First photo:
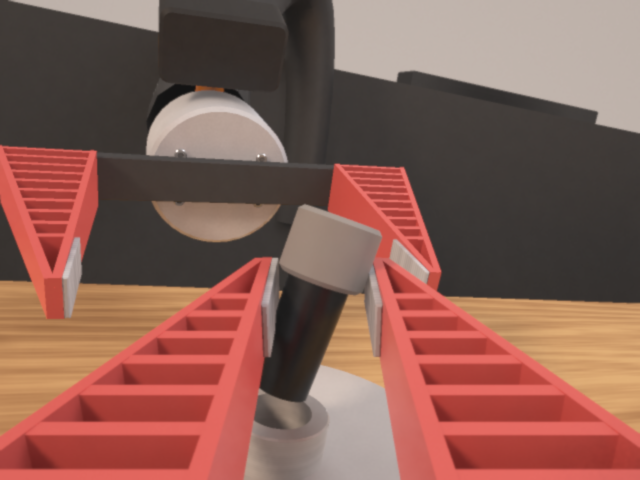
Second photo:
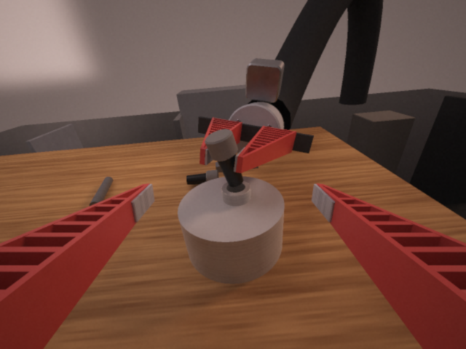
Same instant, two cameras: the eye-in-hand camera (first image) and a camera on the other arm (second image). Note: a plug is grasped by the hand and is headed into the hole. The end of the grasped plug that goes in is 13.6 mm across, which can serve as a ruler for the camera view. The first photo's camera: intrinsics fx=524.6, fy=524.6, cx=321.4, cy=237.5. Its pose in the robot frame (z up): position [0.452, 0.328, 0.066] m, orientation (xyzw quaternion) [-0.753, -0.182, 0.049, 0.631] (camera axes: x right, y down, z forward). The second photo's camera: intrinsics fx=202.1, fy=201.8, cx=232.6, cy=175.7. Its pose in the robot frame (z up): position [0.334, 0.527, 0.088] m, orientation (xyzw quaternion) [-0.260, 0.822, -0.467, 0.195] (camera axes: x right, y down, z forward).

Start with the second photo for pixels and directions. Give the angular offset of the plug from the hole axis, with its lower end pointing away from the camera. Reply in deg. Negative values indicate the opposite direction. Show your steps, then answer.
Lower end at (235, 181)
30 mm back along its center line: (222, 147)
If it were straight, that would be at (232, 144)
The difference has a component of 1.4 px towards the camera
At about 0.53 px/mm, that's 1.4 / 0.53 = 2.6 mm
Its back end leans asin(2.6 / 30) = 5° that way, so its lower end points away from the camera
=> 5

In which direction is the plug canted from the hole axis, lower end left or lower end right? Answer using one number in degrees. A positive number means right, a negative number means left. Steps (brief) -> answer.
Lower end at (235, 181)
30 mm back along its center line: (222, 147)
If it were straight, that would be at (232, 144)
The difference has a component of 10.3 px left
At about 1.48 px/mm, that's 10.3 / 1.48 = 7.0 mm
Its back end leans asin(7.0 / 30) = 13° that way, so its lower end points right
=> 13

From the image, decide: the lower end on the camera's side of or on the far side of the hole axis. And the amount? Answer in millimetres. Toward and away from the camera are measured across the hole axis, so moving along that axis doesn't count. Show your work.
The second photo: lower end at (235, 181), hole at (235, 187)
The first photo: lower end at (280, 389), hole at (279, 410)
Let g be the gap along the axis, d the offset away from the second photo's camera, and s the offset to the right in the second photo
s ≈ 0.3 mm
In the second photo it looks 4.1 mm out along the axis: 0.84 g + 0.54 d = 4.1
In the first photo it looks 4.3 mm out along the axis: 0.86 g - 0.47 d - 0.17 s = 4.3
Solving: g = 5.0 mm, d = -0.1 mm
=> Camera's side, 0.1 mm
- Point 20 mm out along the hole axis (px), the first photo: (292, 324)
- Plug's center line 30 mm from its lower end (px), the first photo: (327, 258)
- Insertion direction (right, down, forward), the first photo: [-0.16, 0.97, 0.20]
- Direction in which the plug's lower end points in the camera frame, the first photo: [-0.34, 0.94, 0.03]
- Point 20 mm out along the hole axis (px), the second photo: (233, 163)
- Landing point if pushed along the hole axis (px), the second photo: (236, 187)
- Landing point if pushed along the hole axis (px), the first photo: (277, 409)
